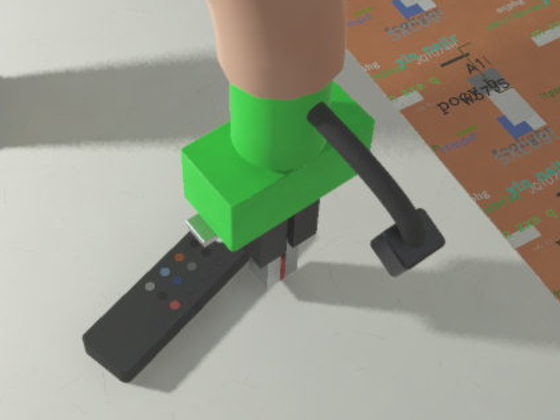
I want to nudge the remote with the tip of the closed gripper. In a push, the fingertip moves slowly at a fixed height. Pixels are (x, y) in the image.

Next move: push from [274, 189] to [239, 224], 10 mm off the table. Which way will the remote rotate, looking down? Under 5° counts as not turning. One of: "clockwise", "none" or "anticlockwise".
none
